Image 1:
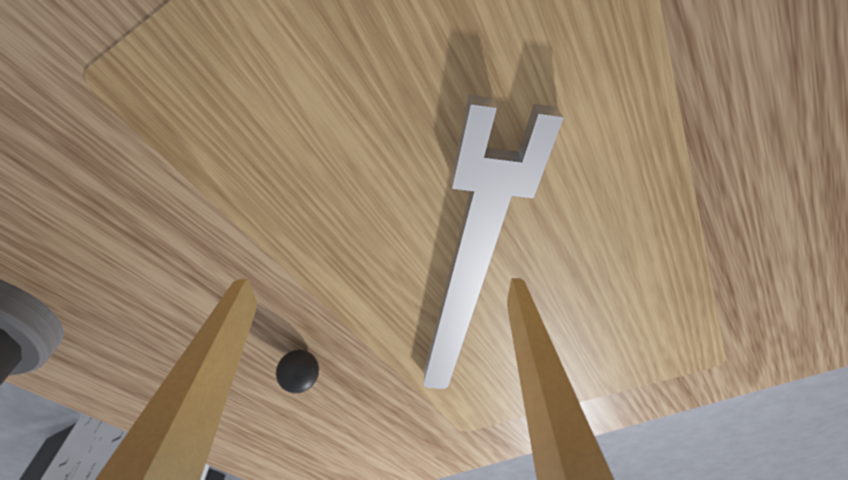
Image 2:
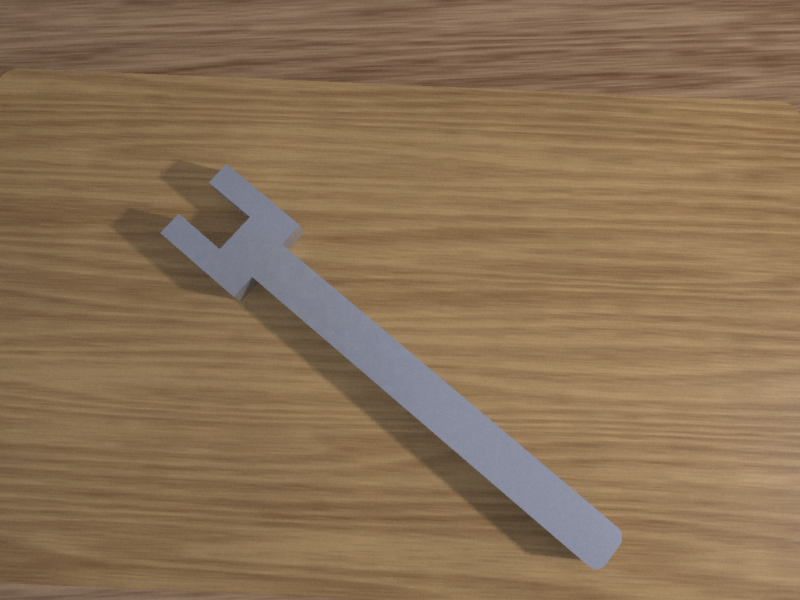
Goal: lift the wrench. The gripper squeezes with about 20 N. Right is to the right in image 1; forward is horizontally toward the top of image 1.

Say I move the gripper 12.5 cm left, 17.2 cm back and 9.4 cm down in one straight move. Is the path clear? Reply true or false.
true

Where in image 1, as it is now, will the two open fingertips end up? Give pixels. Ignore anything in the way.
[174, 363] and [266, 363]

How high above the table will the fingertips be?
2.5 cm
